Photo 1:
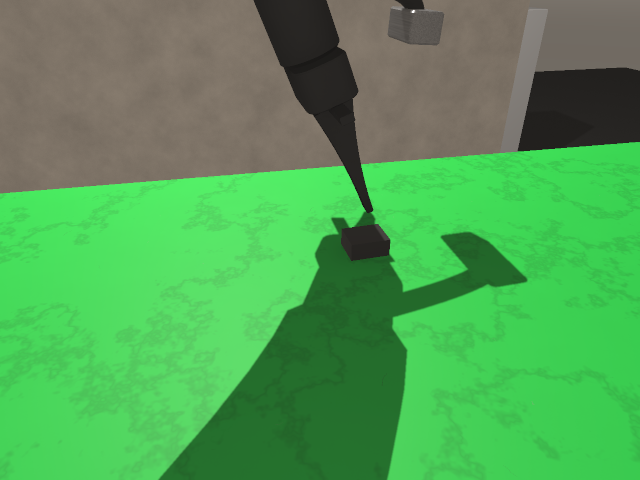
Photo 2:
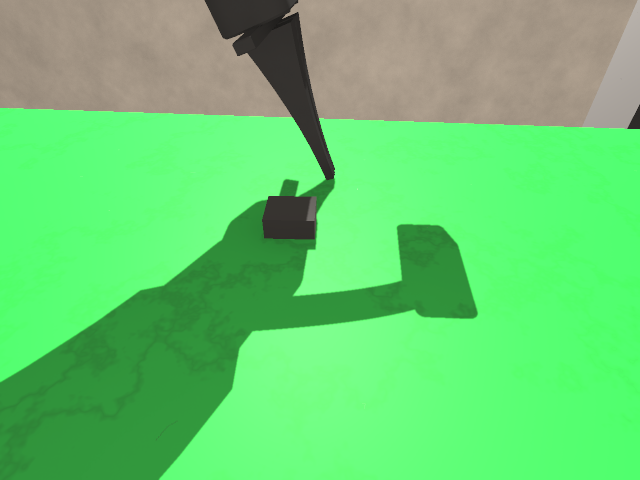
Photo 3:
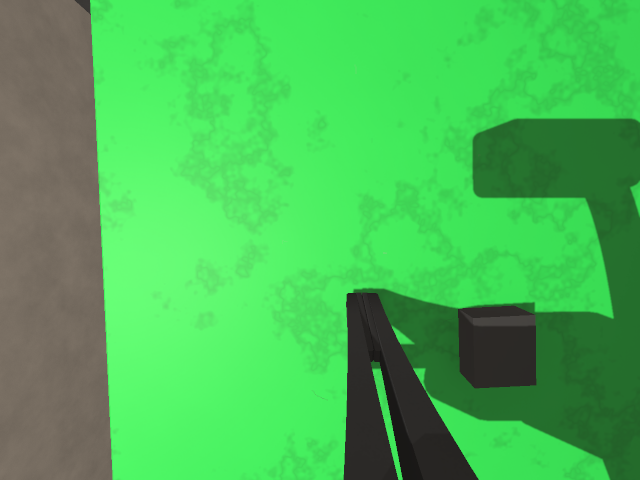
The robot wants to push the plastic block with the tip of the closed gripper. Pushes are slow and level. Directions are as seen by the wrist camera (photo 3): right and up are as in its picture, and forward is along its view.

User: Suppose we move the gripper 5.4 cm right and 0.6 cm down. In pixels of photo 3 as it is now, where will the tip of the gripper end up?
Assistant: (477, 309)

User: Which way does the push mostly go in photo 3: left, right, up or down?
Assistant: right

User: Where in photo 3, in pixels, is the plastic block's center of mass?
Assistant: (495, 345)

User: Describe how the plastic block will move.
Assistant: It slides, and turns clockwise by about 25° (seen from above).

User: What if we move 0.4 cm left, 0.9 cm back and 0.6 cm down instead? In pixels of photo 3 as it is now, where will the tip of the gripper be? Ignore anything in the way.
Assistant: (355, 316)

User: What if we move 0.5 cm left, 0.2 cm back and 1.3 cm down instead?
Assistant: (350, 326)
